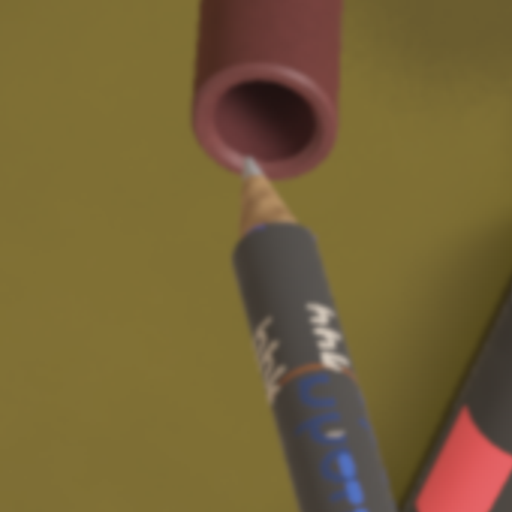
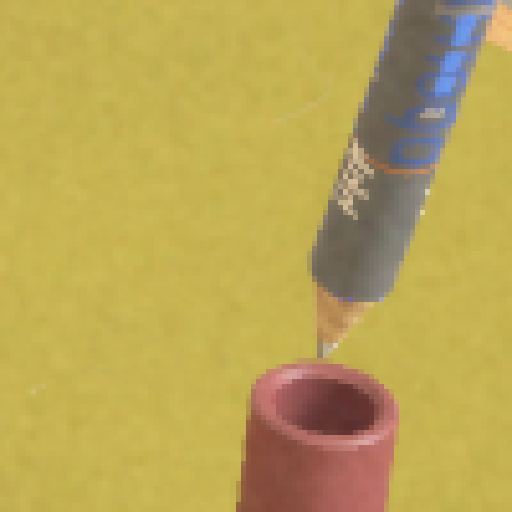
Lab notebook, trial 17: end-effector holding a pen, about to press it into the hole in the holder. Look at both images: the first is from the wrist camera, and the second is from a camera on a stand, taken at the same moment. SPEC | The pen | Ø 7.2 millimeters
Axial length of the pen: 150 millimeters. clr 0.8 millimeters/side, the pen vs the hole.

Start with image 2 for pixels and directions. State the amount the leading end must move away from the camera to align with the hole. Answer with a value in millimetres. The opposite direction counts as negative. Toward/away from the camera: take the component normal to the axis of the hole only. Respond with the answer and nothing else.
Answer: -0.9
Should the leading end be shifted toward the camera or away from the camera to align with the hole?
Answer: toward
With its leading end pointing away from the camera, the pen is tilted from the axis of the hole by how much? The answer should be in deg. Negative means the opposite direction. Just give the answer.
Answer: 12
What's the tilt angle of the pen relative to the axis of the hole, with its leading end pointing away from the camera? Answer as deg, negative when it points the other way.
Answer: 12
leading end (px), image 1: (248, 161)
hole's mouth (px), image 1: (264, 127)
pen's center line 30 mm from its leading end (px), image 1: (326, 437)
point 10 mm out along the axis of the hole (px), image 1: (259, 216)
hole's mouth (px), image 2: (325, 400)
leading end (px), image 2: (321, 356)
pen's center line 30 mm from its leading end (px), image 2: (410, 105)
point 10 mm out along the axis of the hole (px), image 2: (338, 302)
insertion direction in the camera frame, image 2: [0.00, 0.89, 0.46]
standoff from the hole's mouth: 3.8 mm
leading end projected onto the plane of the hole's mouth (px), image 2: (316, 392)
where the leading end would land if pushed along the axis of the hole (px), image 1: (250, 128)
